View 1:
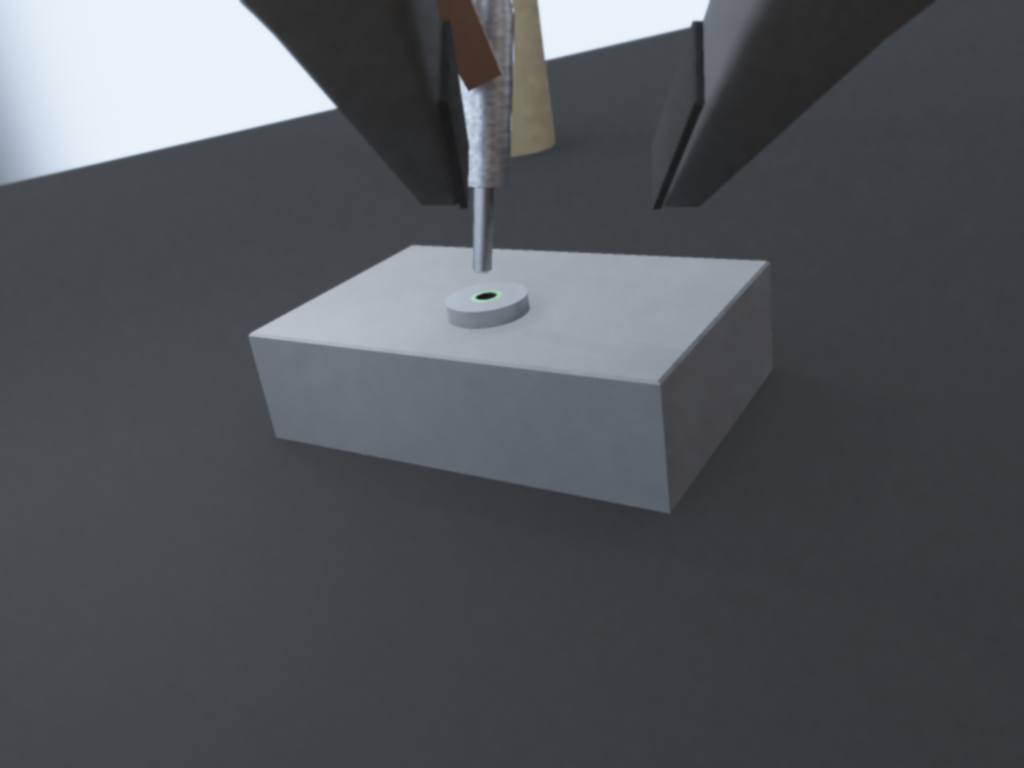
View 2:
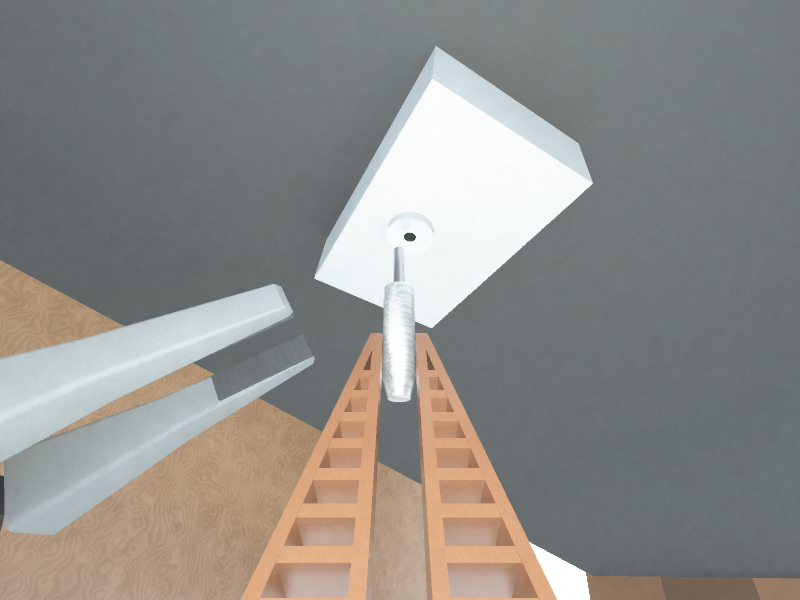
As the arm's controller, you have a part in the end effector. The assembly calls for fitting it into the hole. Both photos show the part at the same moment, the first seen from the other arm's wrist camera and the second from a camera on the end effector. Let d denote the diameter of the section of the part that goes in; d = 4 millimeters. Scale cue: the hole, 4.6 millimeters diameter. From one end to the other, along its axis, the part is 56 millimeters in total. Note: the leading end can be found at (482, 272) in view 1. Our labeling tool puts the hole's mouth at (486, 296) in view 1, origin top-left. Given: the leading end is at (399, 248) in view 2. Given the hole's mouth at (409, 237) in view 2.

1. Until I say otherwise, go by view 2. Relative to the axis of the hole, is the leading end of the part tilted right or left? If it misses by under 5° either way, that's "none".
left

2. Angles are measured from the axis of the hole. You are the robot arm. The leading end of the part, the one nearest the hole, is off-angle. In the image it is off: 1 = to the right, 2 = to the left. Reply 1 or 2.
2

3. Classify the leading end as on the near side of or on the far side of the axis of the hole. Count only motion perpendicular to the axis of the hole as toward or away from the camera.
far side

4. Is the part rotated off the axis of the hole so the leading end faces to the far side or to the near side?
near side

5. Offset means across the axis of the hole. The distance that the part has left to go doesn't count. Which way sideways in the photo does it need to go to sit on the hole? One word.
right

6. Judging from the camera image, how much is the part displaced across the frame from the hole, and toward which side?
3.4 mm toward the left
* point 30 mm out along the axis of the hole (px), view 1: (464, 155)
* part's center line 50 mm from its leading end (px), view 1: (487, 11)
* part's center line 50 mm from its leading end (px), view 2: (399, 378)
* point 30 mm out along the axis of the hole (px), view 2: (402, 296)
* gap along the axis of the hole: 6.6 mm
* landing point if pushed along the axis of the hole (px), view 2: (400, 237)
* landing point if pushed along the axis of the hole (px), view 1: (486, 301)

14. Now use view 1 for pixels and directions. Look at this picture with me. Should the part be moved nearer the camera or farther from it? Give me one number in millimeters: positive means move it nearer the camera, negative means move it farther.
-3.5 mm

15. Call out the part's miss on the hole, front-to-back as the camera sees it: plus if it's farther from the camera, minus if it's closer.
-3.5 mm
